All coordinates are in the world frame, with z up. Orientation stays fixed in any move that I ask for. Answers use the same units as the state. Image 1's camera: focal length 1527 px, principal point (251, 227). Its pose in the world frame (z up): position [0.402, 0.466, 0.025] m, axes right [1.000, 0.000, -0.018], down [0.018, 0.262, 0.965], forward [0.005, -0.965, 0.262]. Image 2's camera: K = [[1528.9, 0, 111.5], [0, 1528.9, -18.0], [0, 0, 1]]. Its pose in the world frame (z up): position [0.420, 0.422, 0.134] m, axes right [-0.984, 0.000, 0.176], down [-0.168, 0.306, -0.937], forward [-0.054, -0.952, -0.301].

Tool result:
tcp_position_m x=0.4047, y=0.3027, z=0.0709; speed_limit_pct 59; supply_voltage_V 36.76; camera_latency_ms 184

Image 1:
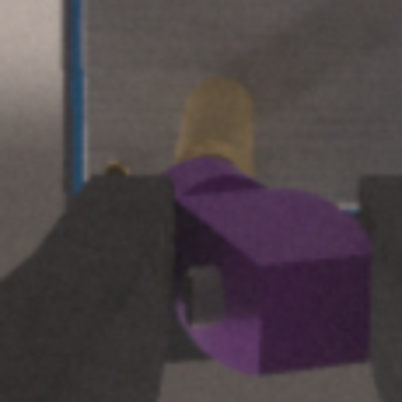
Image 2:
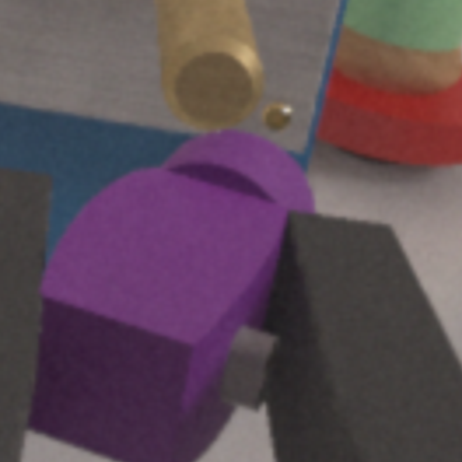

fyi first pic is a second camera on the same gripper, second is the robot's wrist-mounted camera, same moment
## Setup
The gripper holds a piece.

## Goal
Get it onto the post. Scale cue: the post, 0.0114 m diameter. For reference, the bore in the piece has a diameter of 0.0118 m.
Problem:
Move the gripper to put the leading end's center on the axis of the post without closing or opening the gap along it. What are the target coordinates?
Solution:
x=0.4056, y=0.3027, z=0.0726

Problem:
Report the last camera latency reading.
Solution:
184 ms
